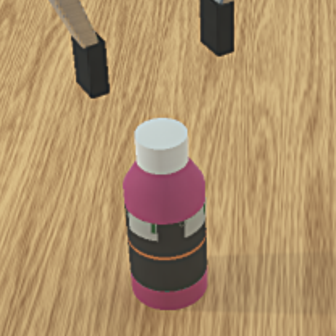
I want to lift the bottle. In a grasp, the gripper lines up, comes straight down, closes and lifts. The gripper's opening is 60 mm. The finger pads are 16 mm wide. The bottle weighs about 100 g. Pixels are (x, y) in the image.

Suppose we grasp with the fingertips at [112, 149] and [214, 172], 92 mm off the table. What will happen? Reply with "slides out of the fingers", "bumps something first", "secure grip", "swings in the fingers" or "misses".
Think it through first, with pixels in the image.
Way in: clear.
The fingers overlap it by 18 mm from their tips.
Width at the pads: 27 mm
Once gripped, the pads press on it head-on.
Weight: about 100 g
Center of mass: [166, 222], 0 mm horizontally from the middle of where it's gripped
The pads can hold that.
Answer: secure grip
